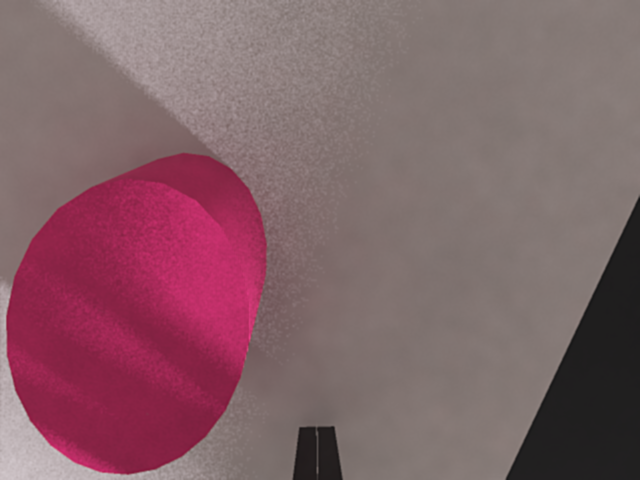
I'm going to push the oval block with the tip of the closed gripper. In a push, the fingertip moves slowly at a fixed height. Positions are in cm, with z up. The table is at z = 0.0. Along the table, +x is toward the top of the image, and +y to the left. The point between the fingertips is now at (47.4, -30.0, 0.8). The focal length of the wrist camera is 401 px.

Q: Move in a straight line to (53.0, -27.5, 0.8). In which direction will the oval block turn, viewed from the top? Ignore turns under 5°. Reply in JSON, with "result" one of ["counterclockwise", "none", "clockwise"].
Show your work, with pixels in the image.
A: The push goes from (317, 436) to (235, 296).
In the image, it goes mostly up.
The center of mass is at (156, 307). Projected to the push's height, it's at (169, 289).
The push's line passes right of the center of mass.
Pushing up, right of the center of mass, turns it counterclockwise.
Answer: {"result": "counterclockwise"}
